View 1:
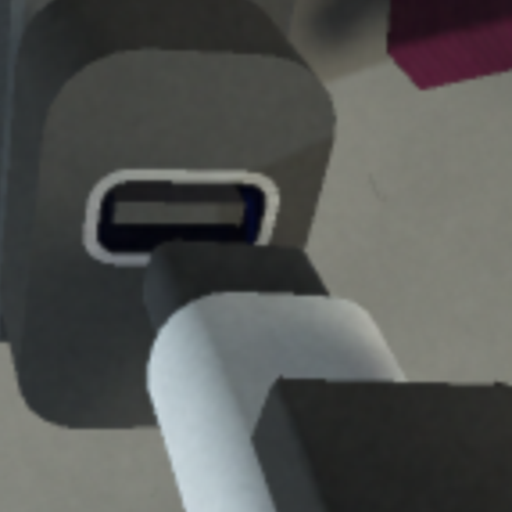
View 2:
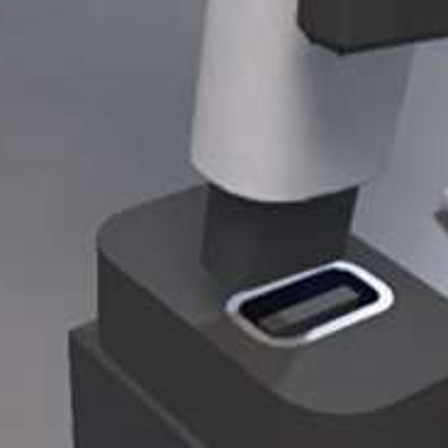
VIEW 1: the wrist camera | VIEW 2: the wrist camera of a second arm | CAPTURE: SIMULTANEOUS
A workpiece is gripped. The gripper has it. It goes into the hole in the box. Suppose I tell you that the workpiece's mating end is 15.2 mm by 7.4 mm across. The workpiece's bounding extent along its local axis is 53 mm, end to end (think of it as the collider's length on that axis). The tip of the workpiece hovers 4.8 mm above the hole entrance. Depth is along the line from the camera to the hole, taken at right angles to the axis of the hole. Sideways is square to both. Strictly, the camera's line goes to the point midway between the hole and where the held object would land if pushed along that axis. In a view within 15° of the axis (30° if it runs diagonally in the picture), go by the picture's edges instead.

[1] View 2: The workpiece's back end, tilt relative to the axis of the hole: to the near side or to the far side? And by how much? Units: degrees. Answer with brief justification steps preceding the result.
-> If it were straight, the workpiece would be seen about 58° from end-on
It's seen about 57° from end-on
Its back end leans 58 - 57 = 1° to the near side, so its tip points to the far side
So: Near side, 1 degree

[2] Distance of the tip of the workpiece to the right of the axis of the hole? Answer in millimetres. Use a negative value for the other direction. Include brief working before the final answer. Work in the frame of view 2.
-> Tip at (273, 258), hole at (310, 301)
Gap along the axis ≈ 4.8 mm
Pushed straight in, it lands at (268, 298)
Its miss has a component of 42.2 px left
Scale that way ≈ 9.67 px/mm
Offset = 42.2 / 9.67 = 4.4 mm
So: -4.4

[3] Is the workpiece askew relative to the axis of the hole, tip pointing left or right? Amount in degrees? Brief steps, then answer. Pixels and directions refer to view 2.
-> Tip at (273, 258)
20 mm back along its center line: (304, 80)
If it were straight, that would be at (291, 76)
The difference has a component of 13.3 px right
At about 11.12 px/mm, that's 13.3 / 11.12 = 1.2 mm
Its back end leans asin(1.2 / 20) = 3° that way, so its tip points left
So: Left, 3 degrees

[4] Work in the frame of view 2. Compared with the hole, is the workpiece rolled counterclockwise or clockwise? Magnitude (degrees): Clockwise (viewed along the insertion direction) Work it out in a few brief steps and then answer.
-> Across its tip, its midline runs from (212, 278) to (329, 241)
Matched to the hole, that would run from (213, 279) to (328, 240)
So it's rolled about 1° clockwise
So: Clockwise, 1 degree

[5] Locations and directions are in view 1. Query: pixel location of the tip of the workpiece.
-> (226, 277)

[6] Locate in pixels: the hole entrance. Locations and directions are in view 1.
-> (182, 218)

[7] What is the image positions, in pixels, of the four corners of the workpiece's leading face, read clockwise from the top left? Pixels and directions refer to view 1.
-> (151, 237), (314, 247), (294, 314), (138, 308)

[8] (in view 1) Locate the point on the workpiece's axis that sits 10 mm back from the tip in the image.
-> (258, 347)

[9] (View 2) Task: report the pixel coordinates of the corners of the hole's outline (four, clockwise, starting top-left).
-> (228, 306), (340, 263), (390, 298), (278, 345)

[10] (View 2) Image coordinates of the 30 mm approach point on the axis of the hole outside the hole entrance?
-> (346, 29)

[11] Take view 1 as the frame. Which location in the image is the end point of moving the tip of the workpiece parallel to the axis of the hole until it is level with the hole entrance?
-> (211, 244)
